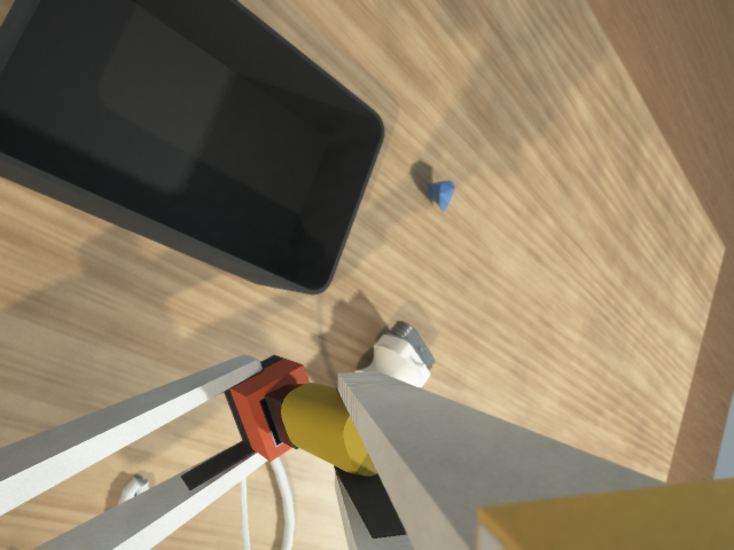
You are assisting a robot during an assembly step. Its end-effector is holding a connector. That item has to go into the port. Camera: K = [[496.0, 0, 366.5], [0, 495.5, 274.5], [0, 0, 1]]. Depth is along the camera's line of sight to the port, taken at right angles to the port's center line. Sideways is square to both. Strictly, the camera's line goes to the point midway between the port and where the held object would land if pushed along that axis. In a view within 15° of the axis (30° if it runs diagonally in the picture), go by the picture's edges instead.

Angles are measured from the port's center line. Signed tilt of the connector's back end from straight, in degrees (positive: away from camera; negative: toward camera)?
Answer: -7°

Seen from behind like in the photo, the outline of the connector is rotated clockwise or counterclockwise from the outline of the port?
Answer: clockwise

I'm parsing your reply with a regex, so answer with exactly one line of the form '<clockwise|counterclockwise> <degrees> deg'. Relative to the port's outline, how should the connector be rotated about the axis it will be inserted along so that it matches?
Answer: counterclockwise 3 deg

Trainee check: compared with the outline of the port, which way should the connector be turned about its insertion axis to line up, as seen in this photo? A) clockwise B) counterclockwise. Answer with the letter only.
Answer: B

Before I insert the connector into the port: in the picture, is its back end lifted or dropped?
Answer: Lifted

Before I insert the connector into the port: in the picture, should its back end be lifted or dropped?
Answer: Dropped

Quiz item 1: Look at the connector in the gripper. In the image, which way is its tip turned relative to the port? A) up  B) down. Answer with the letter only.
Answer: B

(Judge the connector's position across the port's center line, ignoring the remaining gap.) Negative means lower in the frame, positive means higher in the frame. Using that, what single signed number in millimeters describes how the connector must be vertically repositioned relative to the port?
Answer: -1.7 mm

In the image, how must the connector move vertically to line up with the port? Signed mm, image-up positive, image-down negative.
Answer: -1.7 mm

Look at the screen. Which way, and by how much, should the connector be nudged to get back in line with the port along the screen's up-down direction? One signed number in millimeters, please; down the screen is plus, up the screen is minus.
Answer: +1.7 mm
